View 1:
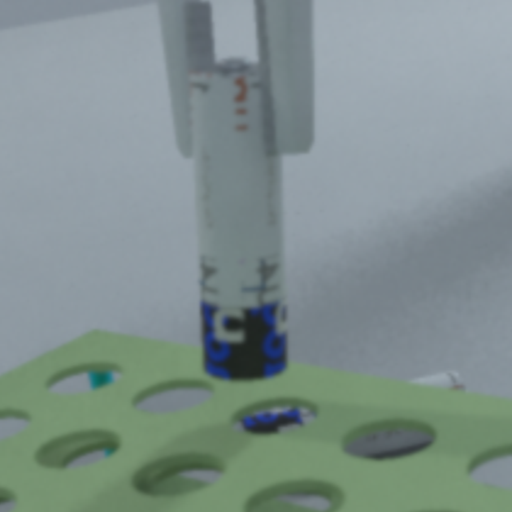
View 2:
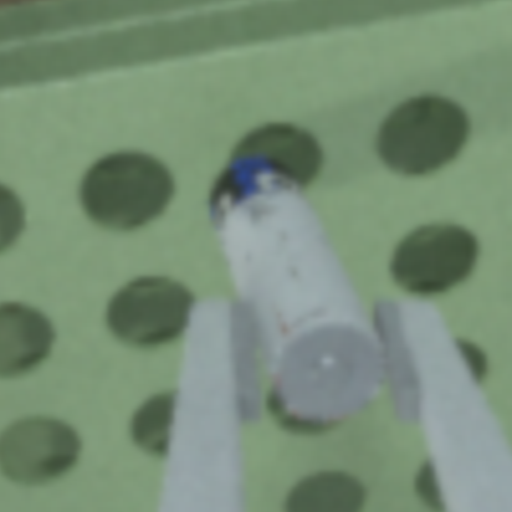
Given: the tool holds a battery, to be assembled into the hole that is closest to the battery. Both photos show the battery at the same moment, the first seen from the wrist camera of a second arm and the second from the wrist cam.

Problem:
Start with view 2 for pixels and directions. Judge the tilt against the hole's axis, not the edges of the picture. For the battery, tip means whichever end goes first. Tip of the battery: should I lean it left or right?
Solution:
Right.

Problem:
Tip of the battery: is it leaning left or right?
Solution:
Left.

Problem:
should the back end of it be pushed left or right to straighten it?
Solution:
left

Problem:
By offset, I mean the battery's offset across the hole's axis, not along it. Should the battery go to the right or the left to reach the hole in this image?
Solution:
The right

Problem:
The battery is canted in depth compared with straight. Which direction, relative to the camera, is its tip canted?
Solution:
Away from the camera

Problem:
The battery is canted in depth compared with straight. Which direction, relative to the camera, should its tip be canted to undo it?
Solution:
Toward the camera
